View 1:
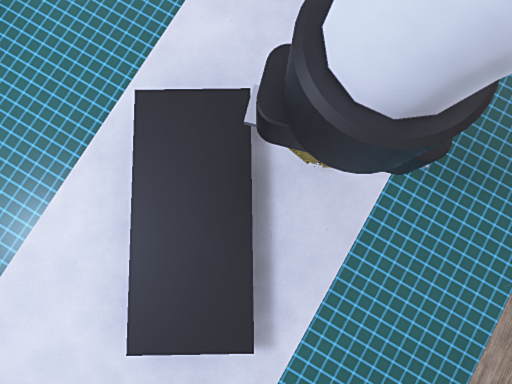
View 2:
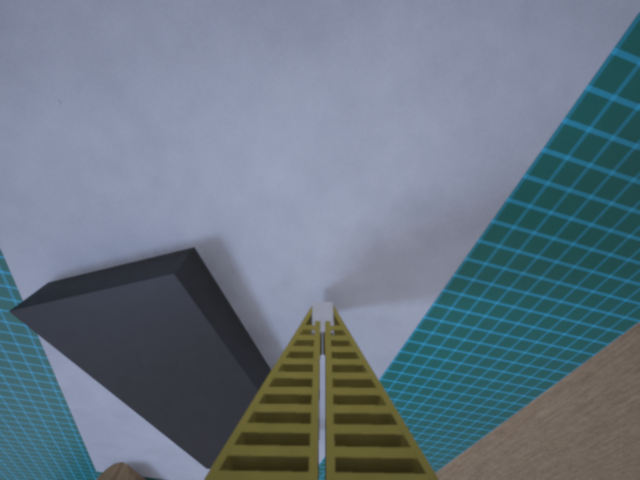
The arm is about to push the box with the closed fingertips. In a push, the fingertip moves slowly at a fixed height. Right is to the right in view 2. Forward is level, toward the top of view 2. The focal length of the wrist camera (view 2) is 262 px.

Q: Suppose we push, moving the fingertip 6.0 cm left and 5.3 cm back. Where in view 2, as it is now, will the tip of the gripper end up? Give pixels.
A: (226, 370)

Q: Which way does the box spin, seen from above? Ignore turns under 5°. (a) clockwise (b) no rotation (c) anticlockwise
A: b
